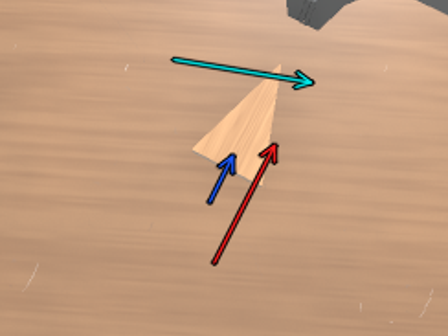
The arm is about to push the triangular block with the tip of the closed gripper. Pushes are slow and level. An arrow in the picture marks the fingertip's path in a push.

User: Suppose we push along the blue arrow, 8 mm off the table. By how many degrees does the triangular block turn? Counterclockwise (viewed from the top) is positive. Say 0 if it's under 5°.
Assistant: 0
